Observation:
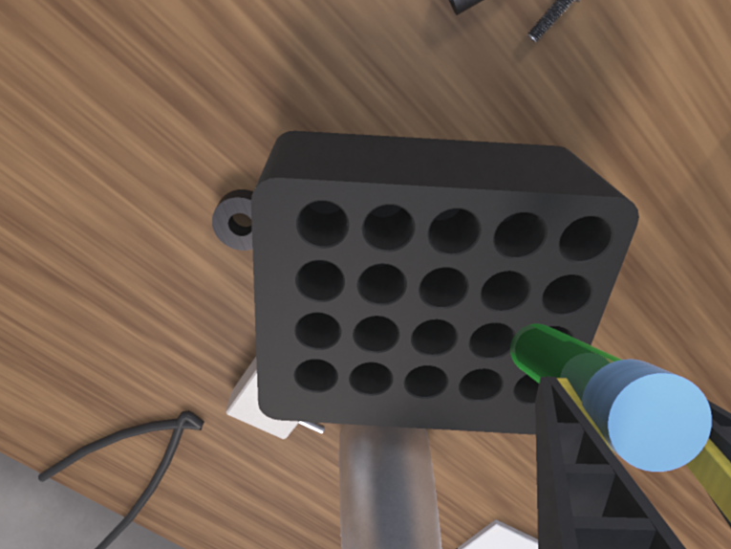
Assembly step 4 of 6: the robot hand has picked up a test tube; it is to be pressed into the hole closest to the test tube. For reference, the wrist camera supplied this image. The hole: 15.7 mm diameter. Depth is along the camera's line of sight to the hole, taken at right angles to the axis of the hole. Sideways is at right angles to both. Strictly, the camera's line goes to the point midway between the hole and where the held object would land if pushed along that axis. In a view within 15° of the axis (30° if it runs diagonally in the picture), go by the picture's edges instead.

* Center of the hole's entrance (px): [505, 292]
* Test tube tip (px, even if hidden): [534, 348]
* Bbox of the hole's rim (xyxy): [481, 271, 529, 311]
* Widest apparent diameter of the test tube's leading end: 46 px
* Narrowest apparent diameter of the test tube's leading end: 44 px
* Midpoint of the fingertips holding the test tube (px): [602, 390]
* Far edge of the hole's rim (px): [513, 309]
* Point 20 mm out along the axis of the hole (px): [522, 327]
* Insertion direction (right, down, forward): [0.03, -0.52, 0.85]
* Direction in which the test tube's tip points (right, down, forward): [0.03, -0.09, 0.99]
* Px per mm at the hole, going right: 3.1
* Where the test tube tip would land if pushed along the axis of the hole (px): [507, 292]
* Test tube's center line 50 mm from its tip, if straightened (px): [609, 500]

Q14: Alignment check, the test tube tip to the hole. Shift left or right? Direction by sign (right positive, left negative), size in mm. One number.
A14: -1

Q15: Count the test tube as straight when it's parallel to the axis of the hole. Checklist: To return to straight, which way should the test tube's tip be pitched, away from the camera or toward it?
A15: The tip should be pitched 23° toward the camera.

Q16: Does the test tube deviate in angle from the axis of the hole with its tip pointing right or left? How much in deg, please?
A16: Left, 12°

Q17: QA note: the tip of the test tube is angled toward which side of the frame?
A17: Left
